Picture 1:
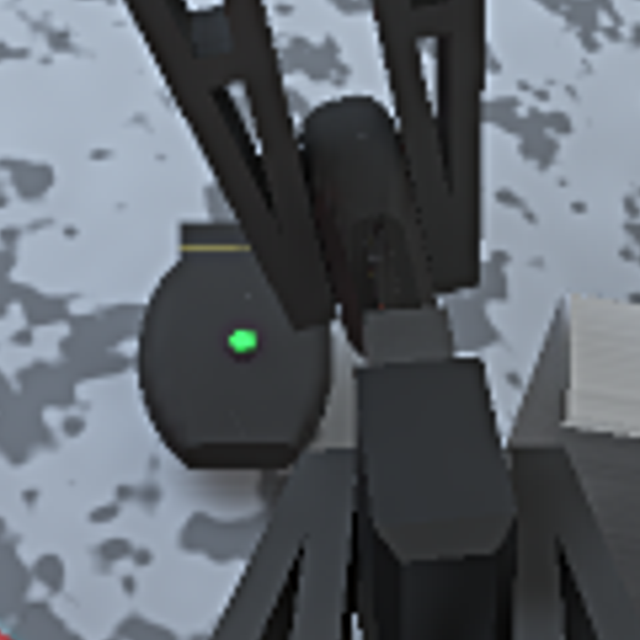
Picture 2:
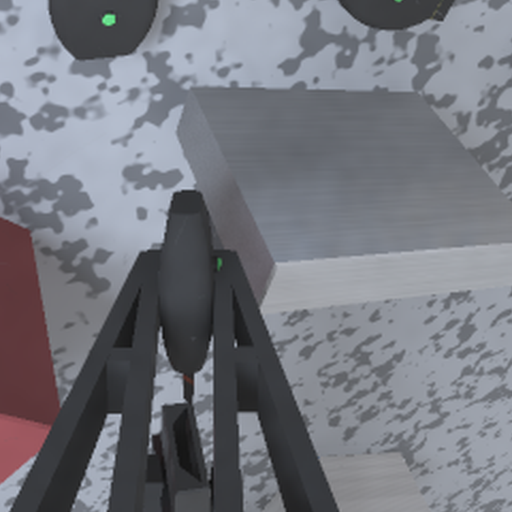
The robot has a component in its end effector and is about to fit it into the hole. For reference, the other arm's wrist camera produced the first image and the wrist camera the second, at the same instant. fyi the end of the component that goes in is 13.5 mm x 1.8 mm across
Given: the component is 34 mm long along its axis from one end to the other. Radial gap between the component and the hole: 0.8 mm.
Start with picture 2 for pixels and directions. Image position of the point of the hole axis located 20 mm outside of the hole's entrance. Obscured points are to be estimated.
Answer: (188, 351)
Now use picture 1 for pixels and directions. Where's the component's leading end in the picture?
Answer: (394, 317)
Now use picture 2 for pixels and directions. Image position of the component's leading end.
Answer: (189, 385)
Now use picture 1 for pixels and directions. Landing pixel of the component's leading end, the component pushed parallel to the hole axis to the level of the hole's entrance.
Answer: (410, 416)
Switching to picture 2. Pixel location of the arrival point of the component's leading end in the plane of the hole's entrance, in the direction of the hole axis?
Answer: (186, 443)
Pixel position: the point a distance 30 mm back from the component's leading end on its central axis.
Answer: (186, 222)
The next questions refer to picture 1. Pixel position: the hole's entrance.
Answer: (406, 416)
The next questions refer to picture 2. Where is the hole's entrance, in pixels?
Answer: (184, 443)
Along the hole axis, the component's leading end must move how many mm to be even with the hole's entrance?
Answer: 12.8 mm
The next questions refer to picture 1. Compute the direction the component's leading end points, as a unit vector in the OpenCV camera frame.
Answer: [0.19, 0.22, -0.96]
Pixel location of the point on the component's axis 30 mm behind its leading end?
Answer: (358, 185)
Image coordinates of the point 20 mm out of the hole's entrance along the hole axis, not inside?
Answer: (382, 267)
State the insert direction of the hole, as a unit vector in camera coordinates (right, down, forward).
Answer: [0.16, 0.40, -0.90]
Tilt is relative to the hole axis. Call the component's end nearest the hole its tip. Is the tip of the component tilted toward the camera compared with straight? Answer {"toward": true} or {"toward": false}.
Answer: {"toward": true}
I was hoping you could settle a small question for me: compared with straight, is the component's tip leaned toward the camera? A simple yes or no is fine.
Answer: Yes
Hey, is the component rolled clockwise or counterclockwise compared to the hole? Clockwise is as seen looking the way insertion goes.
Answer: Clockwise
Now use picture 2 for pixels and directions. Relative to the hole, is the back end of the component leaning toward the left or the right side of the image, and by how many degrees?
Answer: Toward the left side, 3 degrees
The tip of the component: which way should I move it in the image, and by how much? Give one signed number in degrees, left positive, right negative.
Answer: 3°
